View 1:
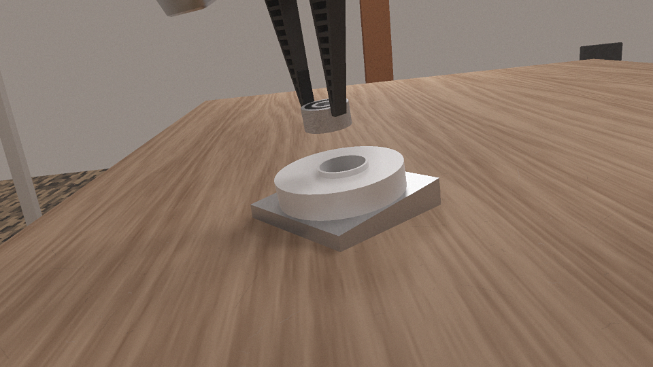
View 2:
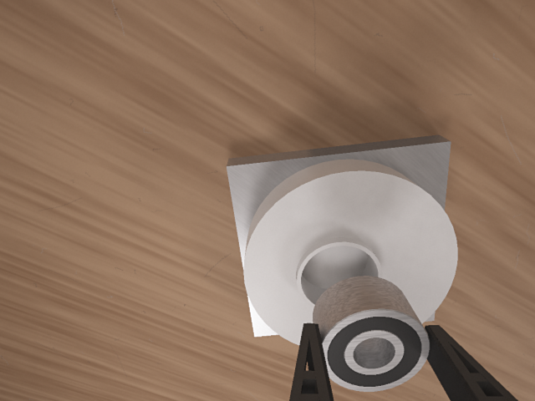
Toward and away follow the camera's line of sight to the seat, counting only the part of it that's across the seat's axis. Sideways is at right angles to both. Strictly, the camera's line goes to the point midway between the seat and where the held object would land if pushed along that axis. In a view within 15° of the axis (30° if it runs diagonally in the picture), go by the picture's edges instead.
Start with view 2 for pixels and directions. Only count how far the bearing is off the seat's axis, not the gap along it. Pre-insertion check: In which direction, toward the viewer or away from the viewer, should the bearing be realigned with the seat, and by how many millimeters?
Away from the viewer, 5.2 mm
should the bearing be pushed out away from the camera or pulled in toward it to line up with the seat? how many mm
pushed out away from the camera, 5.2 mm
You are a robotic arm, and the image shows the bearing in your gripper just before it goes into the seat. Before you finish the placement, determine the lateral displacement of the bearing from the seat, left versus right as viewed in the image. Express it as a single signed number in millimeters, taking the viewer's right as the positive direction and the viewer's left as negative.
+2.7 mm
